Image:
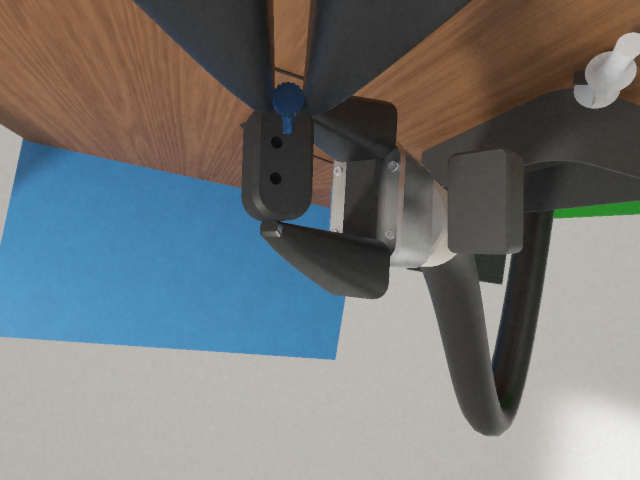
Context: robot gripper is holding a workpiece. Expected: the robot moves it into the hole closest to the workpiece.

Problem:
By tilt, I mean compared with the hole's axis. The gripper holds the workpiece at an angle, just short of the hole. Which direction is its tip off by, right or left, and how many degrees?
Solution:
Right, 18 degrees
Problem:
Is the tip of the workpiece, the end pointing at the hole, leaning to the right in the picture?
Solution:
Yes
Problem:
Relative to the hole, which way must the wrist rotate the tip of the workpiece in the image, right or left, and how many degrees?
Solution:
Left, 18 degrees
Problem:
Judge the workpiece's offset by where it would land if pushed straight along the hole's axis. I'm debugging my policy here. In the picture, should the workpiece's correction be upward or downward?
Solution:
Downward
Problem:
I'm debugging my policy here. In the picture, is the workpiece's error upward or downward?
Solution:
Upward
